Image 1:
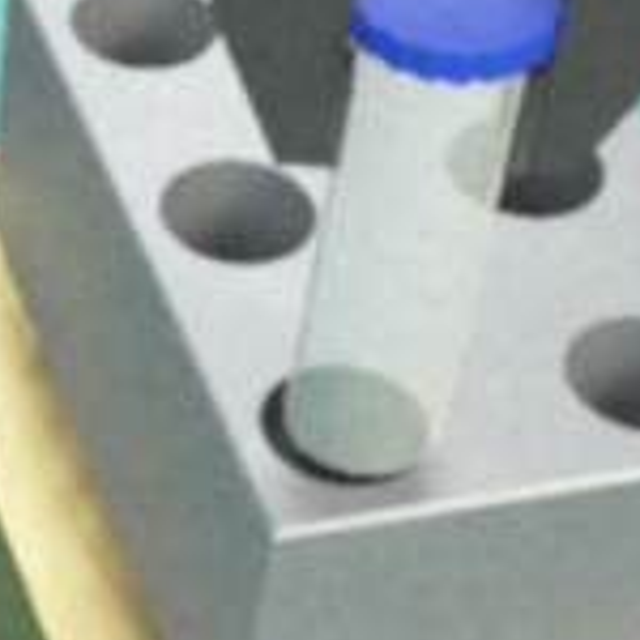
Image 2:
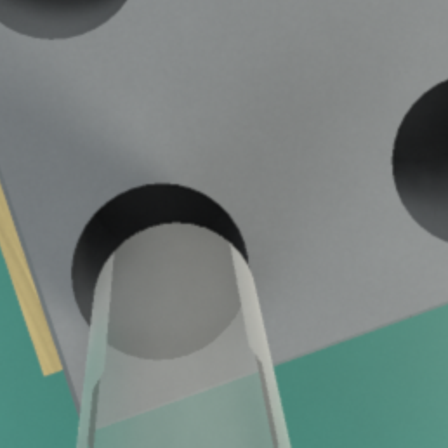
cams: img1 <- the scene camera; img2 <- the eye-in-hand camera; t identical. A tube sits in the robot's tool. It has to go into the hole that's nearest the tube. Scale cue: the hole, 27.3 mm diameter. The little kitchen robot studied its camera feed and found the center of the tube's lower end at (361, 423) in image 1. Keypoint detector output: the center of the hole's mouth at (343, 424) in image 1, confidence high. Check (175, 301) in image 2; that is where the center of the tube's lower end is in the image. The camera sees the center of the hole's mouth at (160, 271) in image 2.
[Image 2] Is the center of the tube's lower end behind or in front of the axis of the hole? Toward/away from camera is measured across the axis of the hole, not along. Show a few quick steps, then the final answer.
Image 2: tip at (175, 301), hole at (160, 271)
Image 1: tip at (361, 423), hole at (343, 424)
Let g be the gap along the axis, d the offset away from image 2's camera, and s the offset to the right in image 2
s ≈ 2.0 mm
In image 2 it looks 4.2 mm out along the axis: 0.4 g + 0.92 d - 0.01 s = 4.2
In image 1 it looks 0.8 mm out along the axis: 0.7 g - 0.69 d + 0.15 s = 0.8
Solving: g = 3.7 mm, d = 3.0 mm
Answer: Behind
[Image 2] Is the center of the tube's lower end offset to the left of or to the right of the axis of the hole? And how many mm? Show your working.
Tip at (175, 301), hole at (160, 271)
Gap along the axis ≈ 3.7 mm
Pushed straight in, it lands at (174, 290)
Its miss has a component of 13.4 px to the right
Scale that way ≈ 6.53 px/mm
Offset = 13.4 / 6.53 = 2.1 mm
Answer: Right, 2.1 mm
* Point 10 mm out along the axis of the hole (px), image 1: (352, 381)
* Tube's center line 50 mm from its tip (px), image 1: (410, 191)
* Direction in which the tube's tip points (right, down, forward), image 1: [0.03, 0.68, 0.73]
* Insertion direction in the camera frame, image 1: [0.03, 0.68, 0.73]
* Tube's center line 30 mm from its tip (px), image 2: (181, 417)
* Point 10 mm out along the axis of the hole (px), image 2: (161, 302)
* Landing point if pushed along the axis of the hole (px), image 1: (358, 439)
